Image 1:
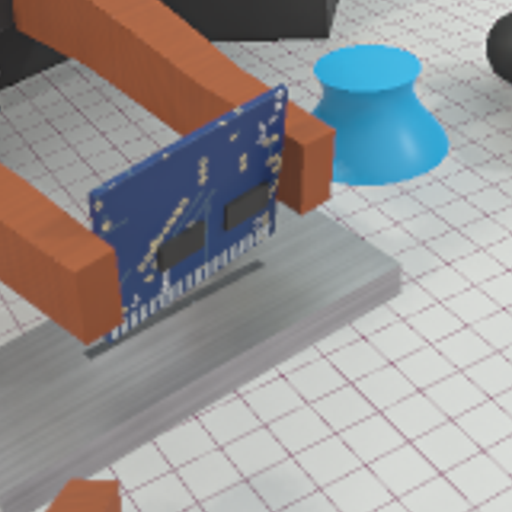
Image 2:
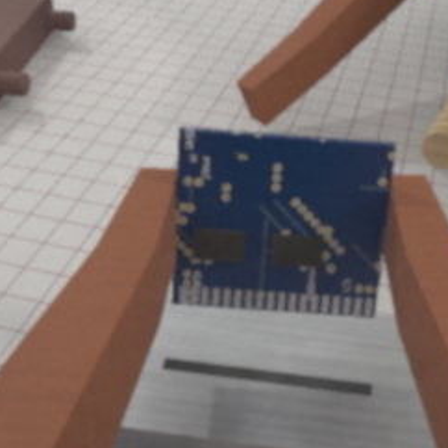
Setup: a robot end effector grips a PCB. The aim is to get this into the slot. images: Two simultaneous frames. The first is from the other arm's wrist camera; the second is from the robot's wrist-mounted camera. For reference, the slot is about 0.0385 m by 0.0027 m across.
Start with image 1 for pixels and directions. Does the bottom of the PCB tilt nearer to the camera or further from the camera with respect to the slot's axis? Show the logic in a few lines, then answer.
If it were straight, the PCB would be seen about 53° from end-on
It's seen about 40° from end-on
Its top leans 53 - 40 = 13° nearer to the camera, so its bottom points further from the camera
Answer: Further
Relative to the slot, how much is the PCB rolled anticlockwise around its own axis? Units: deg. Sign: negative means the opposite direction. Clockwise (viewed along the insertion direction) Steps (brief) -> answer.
Across its bottom, its midline runs from (106, 341) to (271, 231)
Matched to the slot, that would run from (99, 333) to (278, 238)
So it's rolled about 6° anticlockwise
Answer: 6
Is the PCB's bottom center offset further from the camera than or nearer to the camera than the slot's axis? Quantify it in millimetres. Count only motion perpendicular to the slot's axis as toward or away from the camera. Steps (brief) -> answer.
Image 1: bottom at (192, 283), slot at (176, 307)
Image 2: bottom at (273, 309), slot at (266, 376)
Let g be the gap along the axis, d the offset away from image 1's camera, and s the offset to the right in image 1
s ≈ 3.4 mm
In image 1 it looks 3.4 mm out along the axis: 0.79 g + 0.62 d - 0.01 s = 3.4
In image 2 it looks 11.7 mm out along the axis: 0.65 g - 0.64 d + 0.42 s = 11.7
Solving: g = 9.4 mm, d = -6.5 mm
Answer: 6.5 mm nearer
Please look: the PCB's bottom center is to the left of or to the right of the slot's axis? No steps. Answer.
Right
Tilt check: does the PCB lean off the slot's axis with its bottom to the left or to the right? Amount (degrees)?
6° left
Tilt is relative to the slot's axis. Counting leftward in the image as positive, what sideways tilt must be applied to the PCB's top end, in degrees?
6°
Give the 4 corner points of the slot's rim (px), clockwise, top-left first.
(82, 352), (257, 259), (265, 265), (90, 360)
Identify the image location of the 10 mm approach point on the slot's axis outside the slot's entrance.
(168, 262)
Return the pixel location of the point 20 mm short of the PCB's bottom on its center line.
(192, 200)
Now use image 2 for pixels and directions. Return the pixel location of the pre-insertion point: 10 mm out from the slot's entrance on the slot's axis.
(268, 337)
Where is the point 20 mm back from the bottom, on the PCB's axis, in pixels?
(281, 209)
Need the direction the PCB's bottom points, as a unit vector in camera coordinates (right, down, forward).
[-0.08, 0.95, 0.29]
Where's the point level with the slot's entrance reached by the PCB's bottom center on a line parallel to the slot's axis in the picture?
(271, 345)
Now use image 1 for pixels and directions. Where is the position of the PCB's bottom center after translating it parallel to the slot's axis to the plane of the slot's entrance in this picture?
(199, 325)
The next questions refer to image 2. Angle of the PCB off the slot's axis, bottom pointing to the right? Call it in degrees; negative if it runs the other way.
-2
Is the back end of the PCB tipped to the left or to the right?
right
